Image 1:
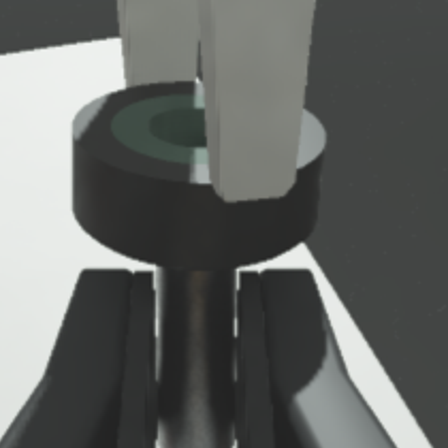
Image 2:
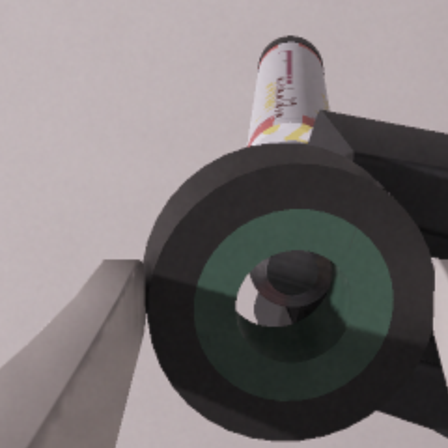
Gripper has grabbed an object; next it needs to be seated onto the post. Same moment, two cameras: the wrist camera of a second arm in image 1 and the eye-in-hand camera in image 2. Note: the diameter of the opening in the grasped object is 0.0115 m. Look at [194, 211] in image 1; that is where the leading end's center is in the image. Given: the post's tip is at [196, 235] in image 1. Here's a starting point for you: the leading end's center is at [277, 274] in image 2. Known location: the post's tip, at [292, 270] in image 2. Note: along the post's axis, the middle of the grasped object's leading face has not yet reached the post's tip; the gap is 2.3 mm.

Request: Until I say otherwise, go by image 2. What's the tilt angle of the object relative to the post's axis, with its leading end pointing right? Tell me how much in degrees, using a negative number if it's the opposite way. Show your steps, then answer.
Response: Leading end at [277, 274]
10 mm back along its center line: [293, 305]
If it were straight, that would be at [276, 305]
The difference has a component of 16.7 px right
At about 10.29 px/mm, that's 16.7 / 10.29 = 1.6 mm
Its back end leans asin(1.6 / 10) = 9° that way, so its leading end points left
Answer: -9
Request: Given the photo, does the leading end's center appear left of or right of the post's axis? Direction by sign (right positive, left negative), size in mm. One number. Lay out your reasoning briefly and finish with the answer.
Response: Leading end at [277, 274], post at [292, 270]
Gap along the axis ≈ 2.3 mm
Pushed straight on, it lands at [277, 268]
Its miss has a component of 14.6 px left
Scale that way ≈ 9.43 px/mm
Offset = 14.6 / 9.43 = 1.5 mm
Answer: -1.5
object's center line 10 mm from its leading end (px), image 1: [198, 132]
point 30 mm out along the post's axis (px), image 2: [293, 374]
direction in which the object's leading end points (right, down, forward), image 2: [-0.16, -0.31, 0.94]
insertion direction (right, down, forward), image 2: [0.00, -0.31, 0.95]
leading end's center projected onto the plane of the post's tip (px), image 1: [194, 230]
